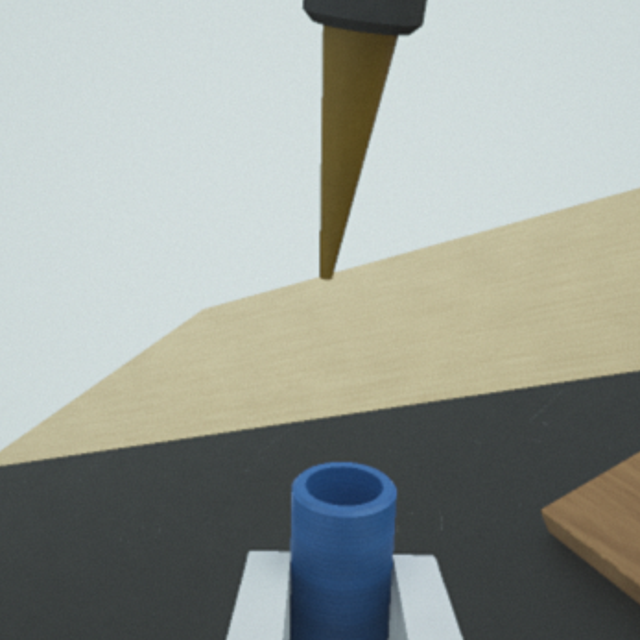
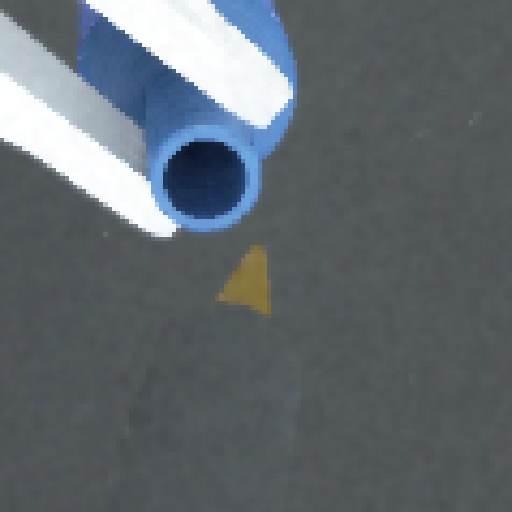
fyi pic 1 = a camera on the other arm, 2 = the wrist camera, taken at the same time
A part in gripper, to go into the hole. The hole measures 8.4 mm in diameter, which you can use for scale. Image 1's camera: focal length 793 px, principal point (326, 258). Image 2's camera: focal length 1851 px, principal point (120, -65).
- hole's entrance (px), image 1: (344, 485)
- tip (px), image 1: (325, 277)
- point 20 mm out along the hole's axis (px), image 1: (350, 306)
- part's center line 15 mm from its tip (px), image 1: (345, 135)
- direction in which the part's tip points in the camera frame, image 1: [-0.13, 0.92, 0.36]
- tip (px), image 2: (257, 252)
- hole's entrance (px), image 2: (205, 179)
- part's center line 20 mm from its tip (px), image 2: (234, 341)
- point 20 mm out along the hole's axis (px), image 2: (218, 251)
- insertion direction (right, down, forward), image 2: [-0.02, -0.19, 0.98]
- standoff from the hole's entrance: 22.4 mm
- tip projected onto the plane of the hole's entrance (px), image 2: (237, 172)
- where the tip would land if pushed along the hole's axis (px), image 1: (320, 475)
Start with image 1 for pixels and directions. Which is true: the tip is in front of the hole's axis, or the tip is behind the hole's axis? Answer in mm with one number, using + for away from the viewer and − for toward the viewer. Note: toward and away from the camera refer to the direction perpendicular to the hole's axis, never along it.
+1.9
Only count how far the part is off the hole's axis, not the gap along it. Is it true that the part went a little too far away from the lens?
Yes
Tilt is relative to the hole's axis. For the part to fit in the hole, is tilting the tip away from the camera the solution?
No
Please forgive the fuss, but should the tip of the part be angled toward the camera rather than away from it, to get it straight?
Yes
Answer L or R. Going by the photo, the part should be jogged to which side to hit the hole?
R
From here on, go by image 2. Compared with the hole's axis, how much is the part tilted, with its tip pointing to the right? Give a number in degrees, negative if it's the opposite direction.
+10
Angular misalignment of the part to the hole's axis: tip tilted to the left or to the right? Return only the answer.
right
